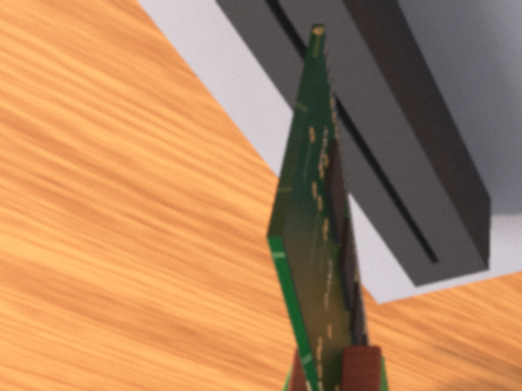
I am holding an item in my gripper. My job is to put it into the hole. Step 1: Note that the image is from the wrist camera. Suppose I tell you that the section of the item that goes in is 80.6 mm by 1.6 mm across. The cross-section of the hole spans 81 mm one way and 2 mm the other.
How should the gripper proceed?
Swing the item's rear end 3.3° left and 7.2° to the far side, pivoting on its leading end. Roll it 22.6° counterclockwise, as seen from its rear end. Shift the item 2 mm left. Then push it straight in.
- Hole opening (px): [360, 142]
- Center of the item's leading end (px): [352, 246]
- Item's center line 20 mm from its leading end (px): [345, 325]
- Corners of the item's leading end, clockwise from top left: [314, 36], [326, 36], [375, 373], [368, 373]
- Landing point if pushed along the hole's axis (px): [371, 143]
